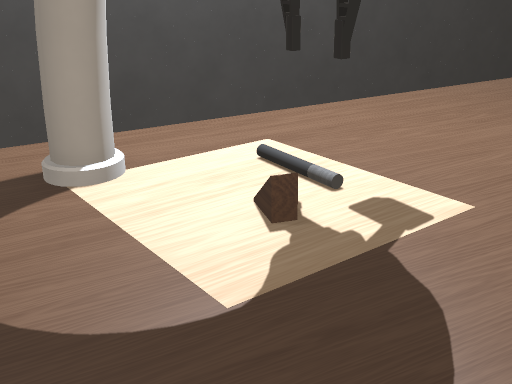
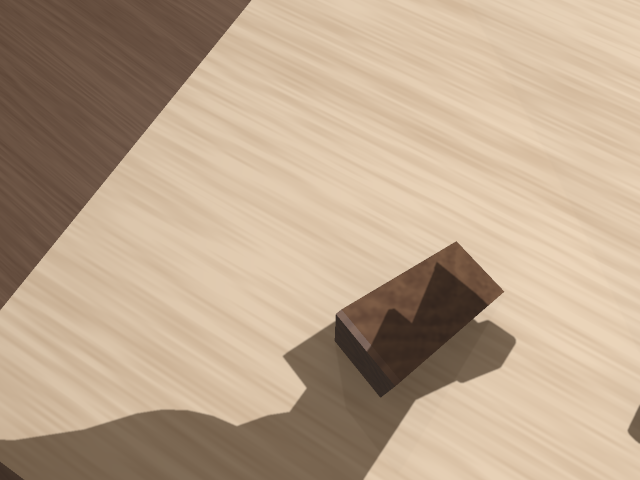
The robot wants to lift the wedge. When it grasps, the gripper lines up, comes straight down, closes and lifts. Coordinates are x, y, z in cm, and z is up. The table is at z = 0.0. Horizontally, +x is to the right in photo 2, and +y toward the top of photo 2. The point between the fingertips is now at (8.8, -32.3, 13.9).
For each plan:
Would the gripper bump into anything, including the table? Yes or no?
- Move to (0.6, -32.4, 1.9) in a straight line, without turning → Yes
